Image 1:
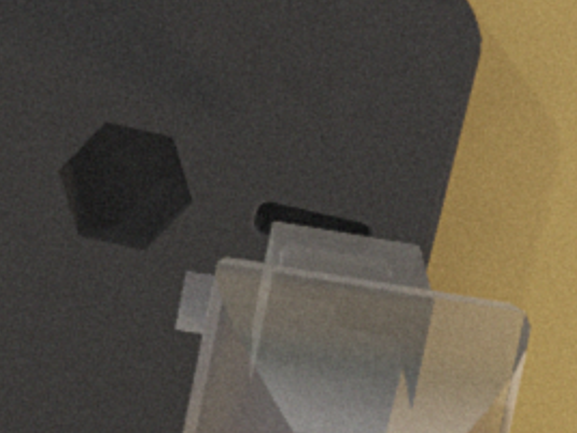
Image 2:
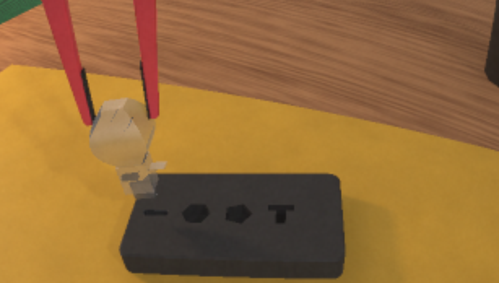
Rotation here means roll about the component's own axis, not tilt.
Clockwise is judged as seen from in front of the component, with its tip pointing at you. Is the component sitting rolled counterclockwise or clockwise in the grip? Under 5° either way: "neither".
Counterclockwise
